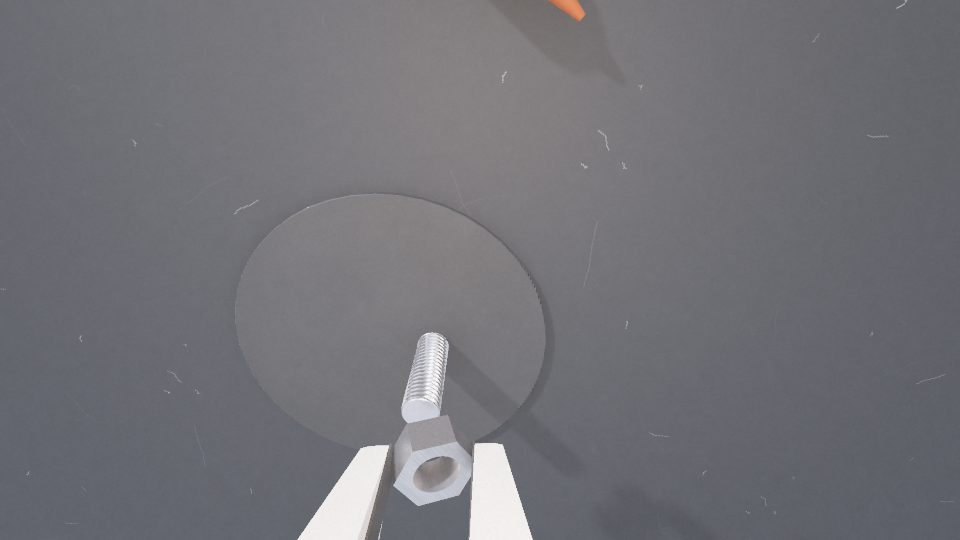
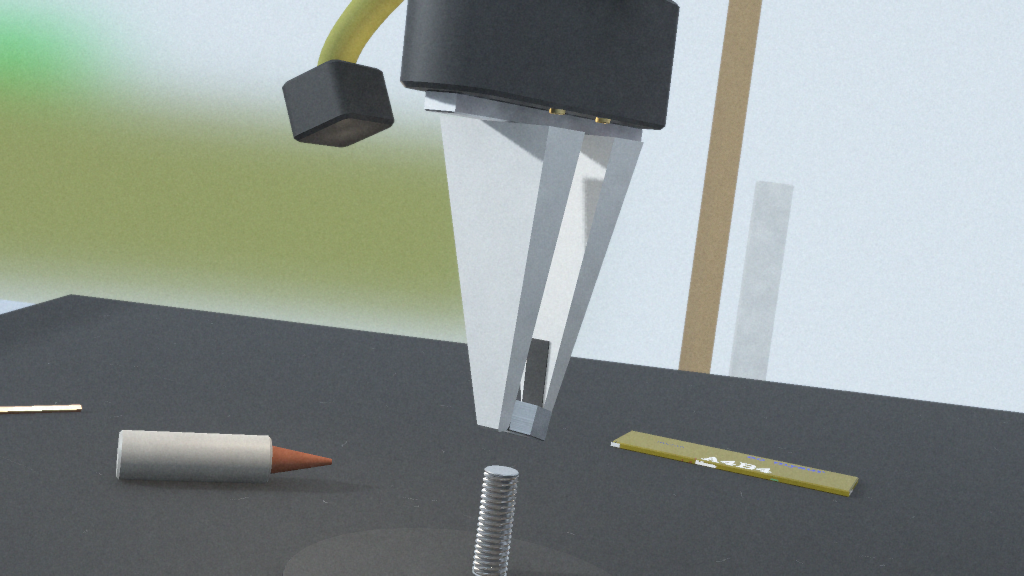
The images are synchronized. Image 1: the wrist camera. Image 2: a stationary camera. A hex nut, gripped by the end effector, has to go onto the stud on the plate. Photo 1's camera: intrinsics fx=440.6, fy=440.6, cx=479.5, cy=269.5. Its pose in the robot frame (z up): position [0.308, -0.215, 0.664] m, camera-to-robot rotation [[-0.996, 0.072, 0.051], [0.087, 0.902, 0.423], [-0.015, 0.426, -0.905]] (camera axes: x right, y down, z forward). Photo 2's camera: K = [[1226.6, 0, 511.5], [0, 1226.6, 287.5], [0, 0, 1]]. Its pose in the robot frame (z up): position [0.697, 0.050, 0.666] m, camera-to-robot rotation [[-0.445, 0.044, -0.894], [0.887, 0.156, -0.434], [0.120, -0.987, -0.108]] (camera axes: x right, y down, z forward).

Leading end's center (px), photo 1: x=429, y=445
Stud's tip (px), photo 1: x=420, y=413
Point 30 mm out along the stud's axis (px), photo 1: x=402, y=504
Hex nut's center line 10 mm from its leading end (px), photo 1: x=436, y=473
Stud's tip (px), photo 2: x=501, y=470
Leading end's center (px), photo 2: x=512, y=432
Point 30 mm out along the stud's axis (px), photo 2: x=512, y=381
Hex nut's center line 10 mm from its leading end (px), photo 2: x=520, y=403
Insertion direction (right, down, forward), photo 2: [-0.12, 0.99, 0.11]
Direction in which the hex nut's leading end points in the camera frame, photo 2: [-0.26, 0.95, -0.16]
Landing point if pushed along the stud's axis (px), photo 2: x=508, y=468
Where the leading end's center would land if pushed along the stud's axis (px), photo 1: x=434, y=413
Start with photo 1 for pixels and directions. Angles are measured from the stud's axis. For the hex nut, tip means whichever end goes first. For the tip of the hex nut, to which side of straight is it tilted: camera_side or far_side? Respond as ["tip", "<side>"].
["tip", "far_side"]
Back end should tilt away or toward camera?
away
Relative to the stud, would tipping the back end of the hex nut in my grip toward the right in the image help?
No
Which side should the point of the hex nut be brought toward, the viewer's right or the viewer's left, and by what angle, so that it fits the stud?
The viewer's right, 17°
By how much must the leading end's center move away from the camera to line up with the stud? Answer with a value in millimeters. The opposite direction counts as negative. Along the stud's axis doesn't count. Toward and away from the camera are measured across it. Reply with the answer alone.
1
